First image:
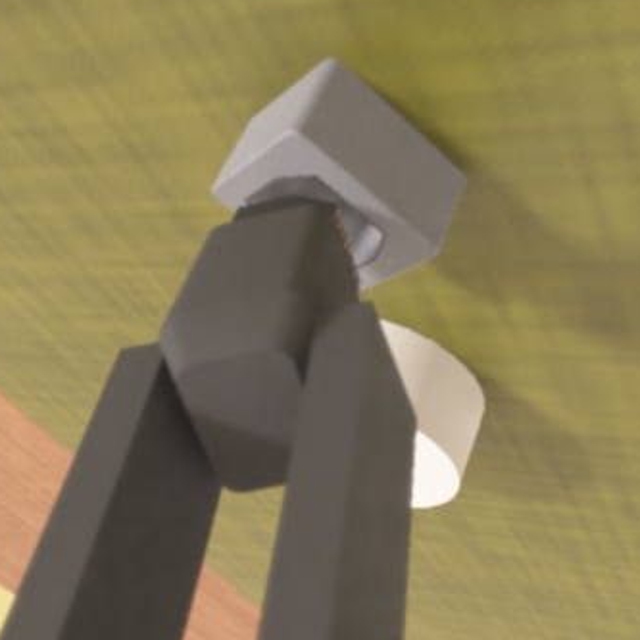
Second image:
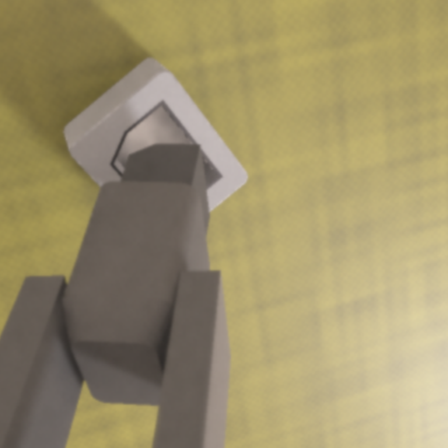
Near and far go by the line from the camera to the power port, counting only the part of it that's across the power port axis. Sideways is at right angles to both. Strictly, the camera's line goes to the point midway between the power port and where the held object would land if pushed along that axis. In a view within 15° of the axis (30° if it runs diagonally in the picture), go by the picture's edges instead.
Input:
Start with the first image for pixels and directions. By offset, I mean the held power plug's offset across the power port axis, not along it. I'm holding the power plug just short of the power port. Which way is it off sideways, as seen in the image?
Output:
Left.

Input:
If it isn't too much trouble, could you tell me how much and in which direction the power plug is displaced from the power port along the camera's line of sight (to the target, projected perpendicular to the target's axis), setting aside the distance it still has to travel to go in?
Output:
1.0 mm toward the camera

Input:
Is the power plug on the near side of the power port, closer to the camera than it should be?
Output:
Yes

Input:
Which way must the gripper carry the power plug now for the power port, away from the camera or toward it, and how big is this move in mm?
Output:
Away from the camera, 1.0 mm.

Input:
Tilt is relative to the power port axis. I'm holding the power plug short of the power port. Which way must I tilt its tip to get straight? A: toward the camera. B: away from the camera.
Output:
A

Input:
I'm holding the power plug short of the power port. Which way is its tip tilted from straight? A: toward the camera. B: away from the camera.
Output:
B

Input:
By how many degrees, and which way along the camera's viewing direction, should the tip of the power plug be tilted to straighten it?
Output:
32° toward the camera

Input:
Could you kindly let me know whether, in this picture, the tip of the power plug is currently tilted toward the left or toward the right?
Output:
The tip is tilted toward the left.

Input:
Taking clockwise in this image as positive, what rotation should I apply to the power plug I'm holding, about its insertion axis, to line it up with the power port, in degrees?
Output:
-30°

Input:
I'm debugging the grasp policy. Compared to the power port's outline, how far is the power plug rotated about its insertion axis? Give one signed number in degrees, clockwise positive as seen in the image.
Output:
30°
